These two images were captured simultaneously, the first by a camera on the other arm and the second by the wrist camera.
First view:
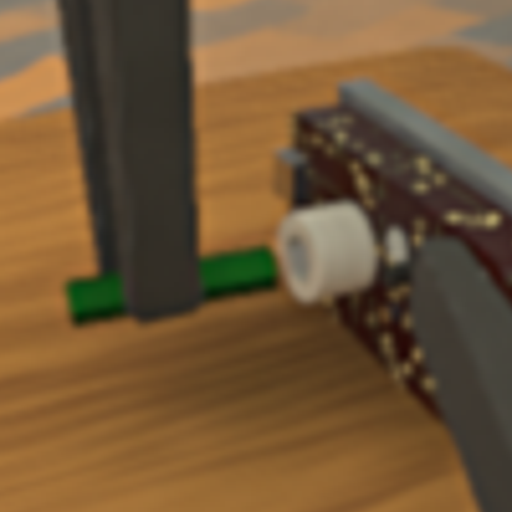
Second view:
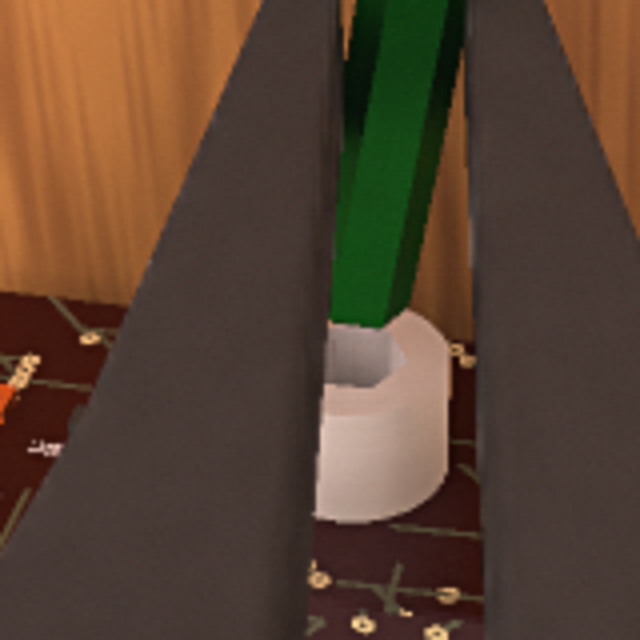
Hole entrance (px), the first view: (298, 257)
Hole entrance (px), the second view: (352, 356)

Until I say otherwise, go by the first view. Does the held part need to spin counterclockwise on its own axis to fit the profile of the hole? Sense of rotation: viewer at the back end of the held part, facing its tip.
No
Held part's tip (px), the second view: (356, 304)
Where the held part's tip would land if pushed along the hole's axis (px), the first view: (297, 261)
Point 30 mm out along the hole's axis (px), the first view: (159, 288)

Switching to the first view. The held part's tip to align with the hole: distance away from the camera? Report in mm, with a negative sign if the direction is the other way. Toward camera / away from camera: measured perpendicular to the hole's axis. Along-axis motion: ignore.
-1

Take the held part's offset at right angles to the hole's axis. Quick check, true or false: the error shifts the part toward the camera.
False
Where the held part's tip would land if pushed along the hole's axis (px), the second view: (357, 350)

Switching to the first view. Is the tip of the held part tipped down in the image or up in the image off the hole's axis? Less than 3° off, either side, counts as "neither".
neither

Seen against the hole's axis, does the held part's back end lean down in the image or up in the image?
Up
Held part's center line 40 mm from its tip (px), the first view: (77, 302)

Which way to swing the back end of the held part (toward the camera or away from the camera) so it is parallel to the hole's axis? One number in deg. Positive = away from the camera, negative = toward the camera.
-10
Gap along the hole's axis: 5 mm
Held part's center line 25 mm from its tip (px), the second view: (402, 63)
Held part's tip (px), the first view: (274, 266)
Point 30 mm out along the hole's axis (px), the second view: (345, 72)

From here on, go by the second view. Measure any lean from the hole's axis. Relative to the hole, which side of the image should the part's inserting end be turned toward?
Right

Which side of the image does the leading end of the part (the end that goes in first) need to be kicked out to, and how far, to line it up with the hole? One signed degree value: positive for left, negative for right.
-10°

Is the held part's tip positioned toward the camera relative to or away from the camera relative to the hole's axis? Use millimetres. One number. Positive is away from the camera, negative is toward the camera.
1
